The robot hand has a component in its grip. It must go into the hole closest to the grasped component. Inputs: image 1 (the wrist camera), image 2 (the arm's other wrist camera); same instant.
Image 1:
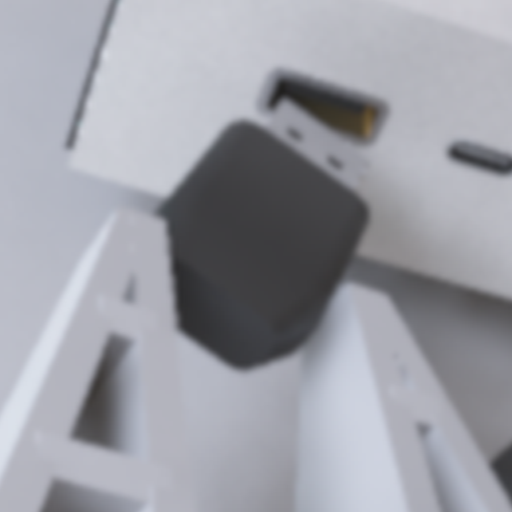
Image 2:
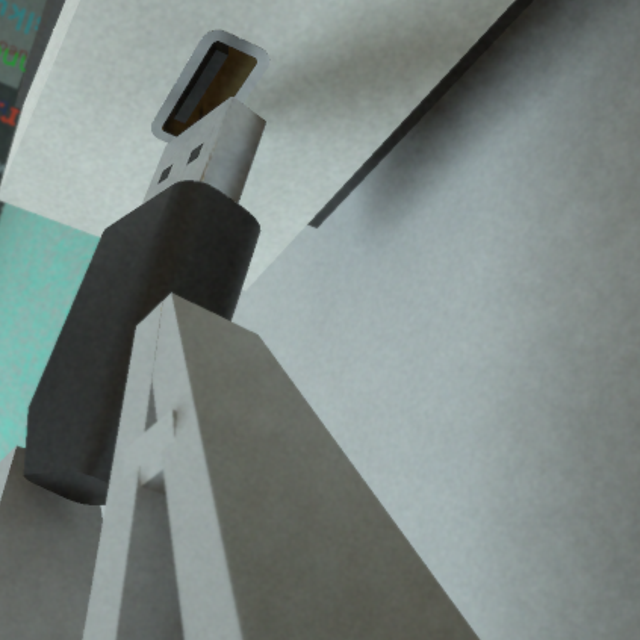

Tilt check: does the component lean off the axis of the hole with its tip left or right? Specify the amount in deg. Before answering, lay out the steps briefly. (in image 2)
Tip at (214, 133)
30 mm back along its center line: (113, 398)
If it were straight, that would be at (203, 381)
The difference has a component of 92.0 px left
At about 12.22 px/mm, that's 92.0 / 12.22 = 7.5 mm
Its rear end leans asin(7.5 / 30) = 14° that way, so its tip points right
Answer: 14 deg right

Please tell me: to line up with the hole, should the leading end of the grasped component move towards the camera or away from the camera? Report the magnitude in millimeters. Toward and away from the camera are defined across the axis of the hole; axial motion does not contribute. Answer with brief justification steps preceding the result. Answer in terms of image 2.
Image 2: tip at (214, 133), hole at (207, 96)
Image 1: tip at (317, 142), hole at (322, 108)
Let g be the gap along the axis, d the offset away from image 2's camera, and s the offset to the right in image 2
s ≈ 0.9 mm
In image 2 it looks 3.6 mm out along the axis: 0.59 g + 0.81 d - 0.01 s = 3.6
In image 1 it looks -0.4 mm across the axis (right is positive): -0.99 d + 0.15 s = -0.4
Solving: g = 5.4 mm, d = 0.5 mm
Answer: 0.5 mm towards

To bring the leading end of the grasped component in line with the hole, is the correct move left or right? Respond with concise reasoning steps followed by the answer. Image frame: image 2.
Tip at (214, 133), hole at (207, 96)
Gap along the axis ≈ 5.3 mm
Pushed straight in, it lands at (215, 100)
Its miss has a component of 8.3 px right
Scale that way ≈ 9.52 px/mm
Offset = 8.3 / 9.52 = 0.9 mm
Answer: Left

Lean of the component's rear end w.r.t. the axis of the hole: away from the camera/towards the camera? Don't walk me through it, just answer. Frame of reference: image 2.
Away

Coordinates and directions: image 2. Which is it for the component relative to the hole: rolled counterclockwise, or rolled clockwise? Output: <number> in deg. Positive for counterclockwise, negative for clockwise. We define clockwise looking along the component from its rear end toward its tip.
-11

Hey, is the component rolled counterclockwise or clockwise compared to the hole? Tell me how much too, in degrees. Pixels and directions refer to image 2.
11 deg clockwise
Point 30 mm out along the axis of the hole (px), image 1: (312, 290)
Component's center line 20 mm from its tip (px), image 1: (266, 222)
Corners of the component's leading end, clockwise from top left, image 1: (283, 97), (371, 159), (350, 187), (263, 126)
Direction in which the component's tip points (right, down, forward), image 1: [0.31, -0.32, 0.89]
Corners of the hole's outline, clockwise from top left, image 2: (214, 38), (259, 59), (200, 146), (159, 129)
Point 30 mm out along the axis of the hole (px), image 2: (195, 322)
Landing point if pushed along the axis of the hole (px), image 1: (319, 114)

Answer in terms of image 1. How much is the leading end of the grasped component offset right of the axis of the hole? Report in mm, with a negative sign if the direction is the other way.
-0.4

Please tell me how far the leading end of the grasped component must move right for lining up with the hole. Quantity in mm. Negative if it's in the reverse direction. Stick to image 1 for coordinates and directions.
0.4

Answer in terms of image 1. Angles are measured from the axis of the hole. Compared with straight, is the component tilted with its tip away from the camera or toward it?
It's tilted with its tip away from the camera.

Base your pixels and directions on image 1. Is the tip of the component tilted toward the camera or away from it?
away
